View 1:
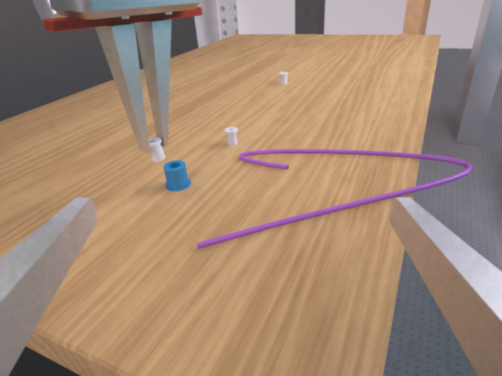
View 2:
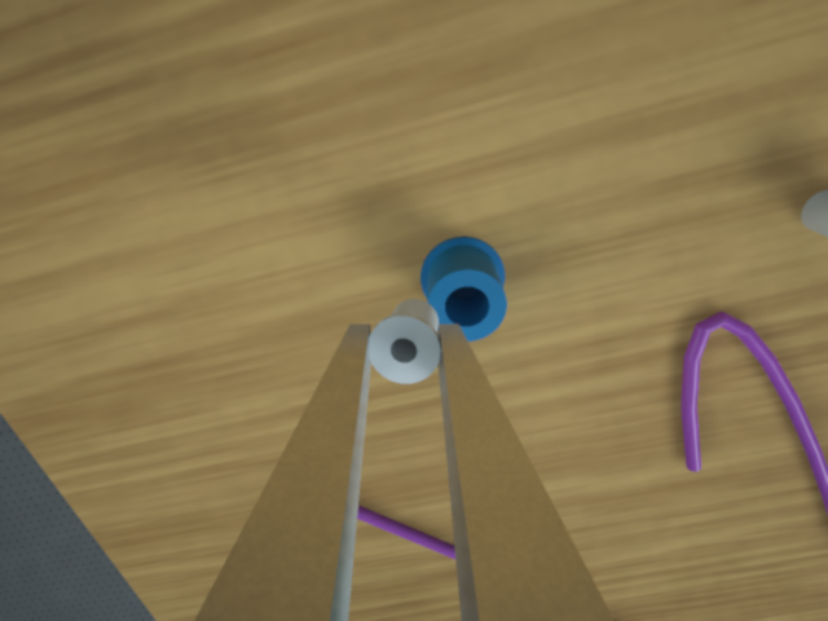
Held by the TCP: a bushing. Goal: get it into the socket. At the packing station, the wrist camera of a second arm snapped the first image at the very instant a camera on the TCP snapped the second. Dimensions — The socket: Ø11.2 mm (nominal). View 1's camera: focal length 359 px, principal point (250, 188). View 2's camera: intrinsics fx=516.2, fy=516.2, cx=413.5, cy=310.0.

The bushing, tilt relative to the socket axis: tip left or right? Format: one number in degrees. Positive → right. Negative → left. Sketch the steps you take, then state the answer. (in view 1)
Tip at (159, 158)
10 mm back along its center line: (155, 148)
If it were straight, that would be at (156, 148)
The difference has a component of 1.8 px left
At about 1.22 px/mm, that's 1.8 / 1.22 = 1.5 mm
Its tail end leans asin(1.5 / 10) = 9° that way, so its tip points right
Final answer: 9

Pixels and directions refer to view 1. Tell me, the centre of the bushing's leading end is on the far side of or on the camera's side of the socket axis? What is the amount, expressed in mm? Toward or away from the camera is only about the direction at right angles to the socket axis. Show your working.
View 1: tip at (159, 158), socket at (174, 165)
View 2: tip at (414, 321), socket at (467, 306)
Let g be the gap along the axis, d the offset away from view 1's camera, and s the offset to the right in view 1
s ≈ -11.6 mm
In view 1 it looks 7.7 mm out along the axis: 0.9 g + 0.44 d + 0.01 s = 7.7
In view 2 it looks 1.4 mm out along the axis: 0.43 g - 0.66 d + 0.62 s = 1.4
Solving: g = 11.4 mm, d = -5.6 mm
Final answer: Camera's side, 5.6 mm
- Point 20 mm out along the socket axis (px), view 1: (170, 144)
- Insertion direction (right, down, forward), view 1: [0.07, 0.85, 0.52]
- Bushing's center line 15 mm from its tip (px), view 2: (405, 347)
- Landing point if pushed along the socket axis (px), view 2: (416, 300)
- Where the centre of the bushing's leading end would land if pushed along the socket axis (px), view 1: (161, 170)
